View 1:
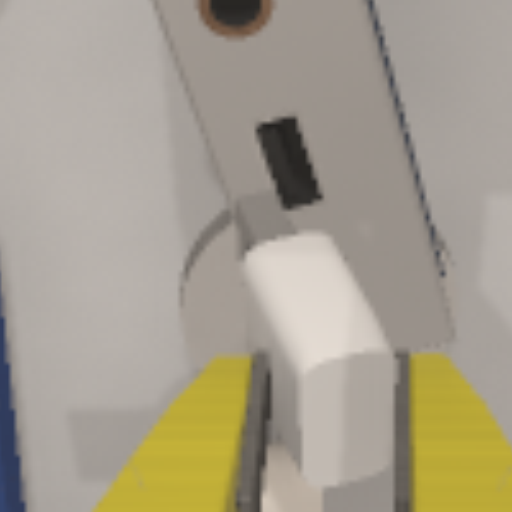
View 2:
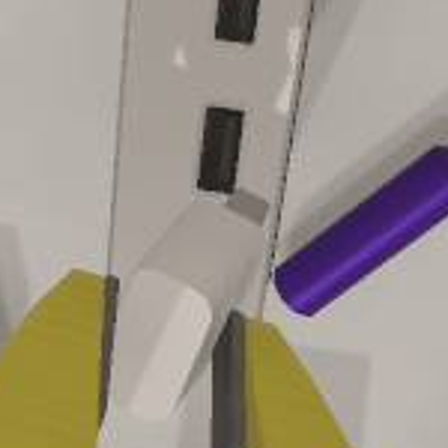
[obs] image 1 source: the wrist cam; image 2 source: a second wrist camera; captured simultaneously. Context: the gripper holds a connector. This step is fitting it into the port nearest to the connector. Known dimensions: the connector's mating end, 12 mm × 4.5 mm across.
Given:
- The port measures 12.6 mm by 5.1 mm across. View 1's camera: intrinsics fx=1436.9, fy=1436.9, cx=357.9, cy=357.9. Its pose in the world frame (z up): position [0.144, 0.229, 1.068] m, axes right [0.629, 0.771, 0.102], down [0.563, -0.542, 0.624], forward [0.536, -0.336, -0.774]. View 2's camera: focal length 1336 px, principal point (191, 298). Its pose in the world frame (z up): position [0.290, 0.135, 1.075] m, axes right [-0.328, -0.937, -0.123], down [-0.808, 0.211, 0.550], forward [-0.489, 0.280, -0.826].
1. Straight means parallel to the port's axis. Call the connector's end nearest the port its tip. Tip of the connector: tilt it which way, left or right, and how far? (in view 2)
13° to the left
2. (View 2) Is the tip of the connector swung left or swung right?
It's swung right.
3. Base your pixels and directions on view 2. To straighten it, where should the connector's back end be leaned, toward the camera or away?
It should be leaned away from the camera.
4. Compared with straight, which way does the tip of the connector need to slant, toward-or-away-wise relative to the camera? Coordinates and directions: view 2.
Toward the camera
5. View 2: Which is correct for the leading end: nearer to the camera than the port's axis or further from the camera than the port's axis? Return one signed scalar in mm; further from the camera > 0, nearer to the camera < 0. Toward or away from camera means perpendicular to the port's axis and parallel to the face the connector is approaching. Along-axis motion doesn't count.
1.9
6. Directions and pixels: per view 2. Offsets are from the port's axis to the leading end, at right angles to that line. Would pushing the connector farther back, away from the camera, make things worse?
Yes
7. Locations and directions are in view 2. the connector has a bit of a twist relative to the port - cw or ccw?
cw
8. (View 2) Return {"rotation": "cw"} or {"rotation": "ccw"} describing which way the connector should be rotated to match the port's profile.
{"rotation": "ccw"}
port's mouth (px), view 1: (289, 164)
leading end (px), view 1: (256, 236)
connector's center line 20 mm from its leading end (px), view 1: (313, 349)
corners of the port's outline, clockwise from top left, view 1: (253, 126), (295, 114), (322, 200), (283, 211)
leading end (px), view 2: (238, 234)
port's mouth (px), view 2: (220, 150)
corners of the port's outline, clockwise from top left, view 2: (206, 105), (245, 110), (233, 194), (196, 189)
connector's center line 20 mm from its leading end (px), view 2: (184, 302)
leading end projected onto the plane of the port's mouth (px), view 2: (249, 170)
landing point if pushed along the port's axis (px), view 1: (250, 158)
